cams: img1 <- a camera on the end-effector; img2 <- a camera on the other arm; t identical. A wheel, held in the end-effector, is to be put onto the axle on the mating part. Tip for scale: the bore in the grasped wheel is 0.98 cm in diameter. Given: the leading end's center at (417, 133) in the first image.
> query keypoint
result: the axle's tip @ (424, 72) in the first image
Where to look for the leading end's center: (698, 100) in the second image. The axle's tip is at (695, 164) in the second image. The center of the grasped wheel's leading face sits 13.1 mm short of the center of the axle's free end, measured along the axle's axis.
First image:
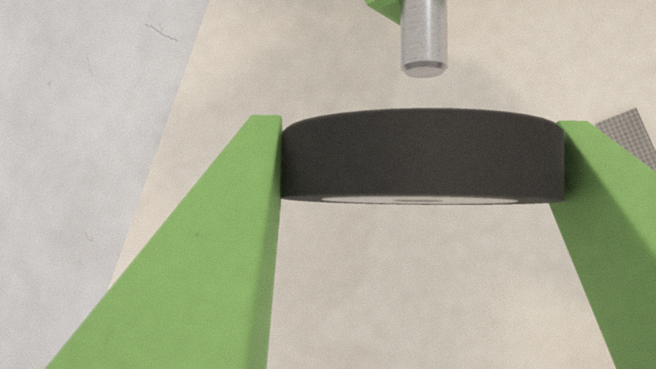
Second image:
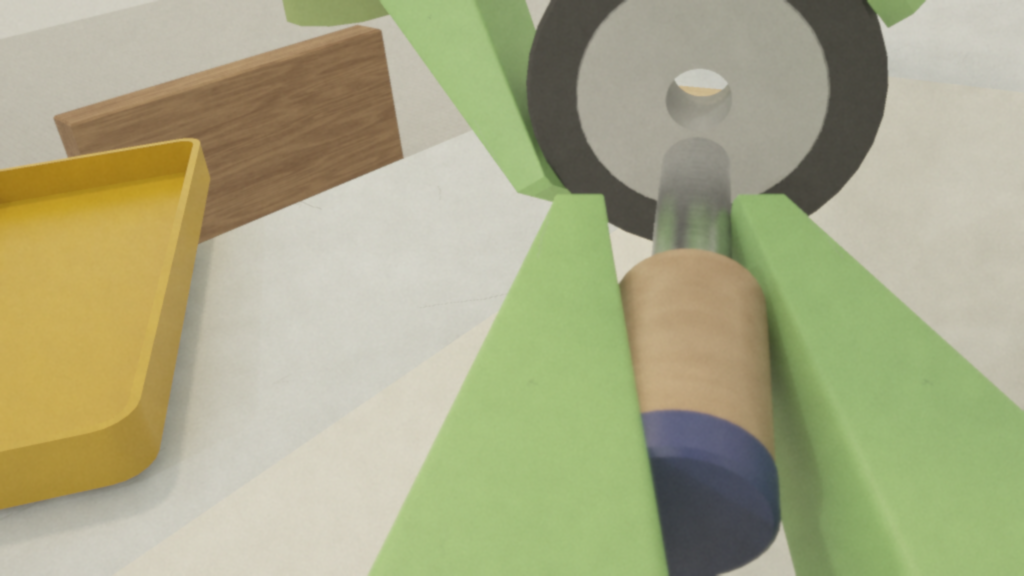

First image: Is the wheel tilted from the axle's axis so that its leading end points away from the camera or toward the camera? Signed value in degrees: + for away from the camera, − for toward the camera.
-2.8

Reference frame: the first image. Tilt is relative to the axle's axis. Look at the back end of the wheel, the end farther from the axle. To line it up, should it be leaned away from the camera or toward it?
Toward it

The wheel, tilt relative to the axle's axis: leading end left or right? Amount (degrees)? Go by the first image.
right, 0.6°

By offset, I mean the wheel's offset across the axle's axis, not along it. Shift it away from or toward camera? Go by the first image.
Away

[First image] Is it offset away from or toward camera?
Toward

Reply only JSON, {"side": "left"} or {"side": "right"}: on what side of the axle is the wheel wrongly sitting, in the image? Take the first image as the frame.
{"side": "left"}

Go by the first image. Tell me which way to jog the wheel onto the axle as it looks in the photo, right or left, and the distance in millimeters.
Right, 1 millimeter

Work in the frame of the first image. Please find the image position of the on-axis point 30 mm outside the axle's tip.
(425, 221)

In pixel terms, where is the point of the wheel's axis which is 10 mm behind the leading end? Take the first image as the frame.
(417, 184)

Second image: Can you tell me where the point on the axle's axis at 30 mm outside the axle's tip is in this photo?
(700, 74)

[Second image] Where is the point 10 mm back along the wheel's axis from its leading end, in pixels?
(701, 74)

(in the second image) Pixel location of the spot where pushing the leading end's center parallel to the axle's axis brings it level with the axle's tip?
(696, 142)

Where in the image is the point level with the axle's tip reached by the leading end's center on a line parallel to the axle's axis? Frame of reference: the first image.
(417, 68)
